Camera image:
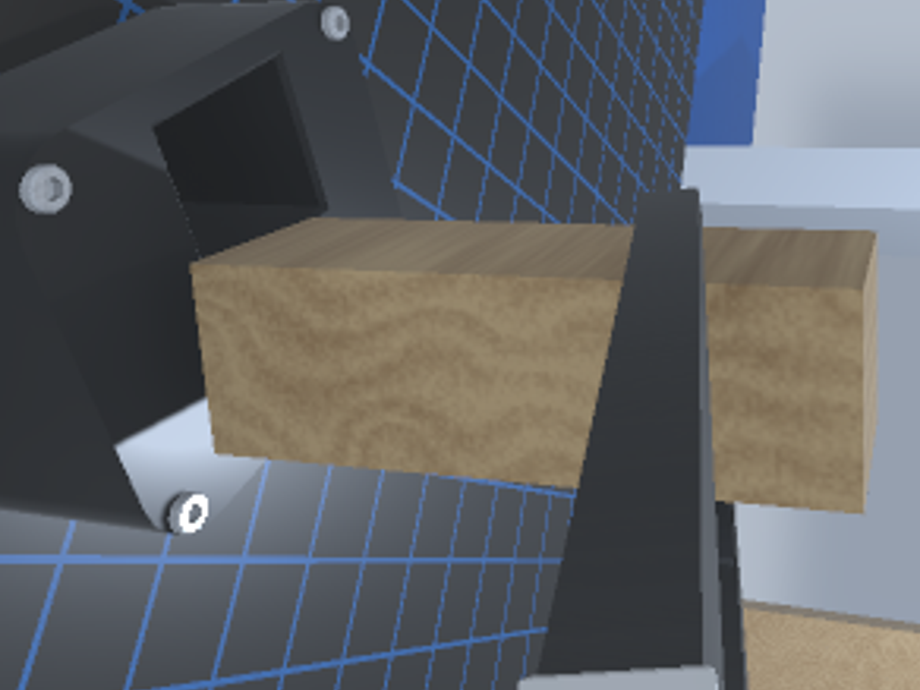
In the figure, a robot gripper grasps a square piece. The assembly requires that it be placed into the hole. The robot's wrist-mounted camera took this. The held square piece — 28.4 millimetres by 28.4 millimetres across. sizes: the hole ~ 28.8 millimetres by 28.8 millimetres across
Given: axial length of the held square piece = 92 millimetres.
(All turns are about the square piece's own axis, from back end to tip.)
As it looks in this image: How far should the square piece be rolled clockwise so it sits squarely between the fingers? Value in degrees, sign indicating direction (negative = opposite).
-22
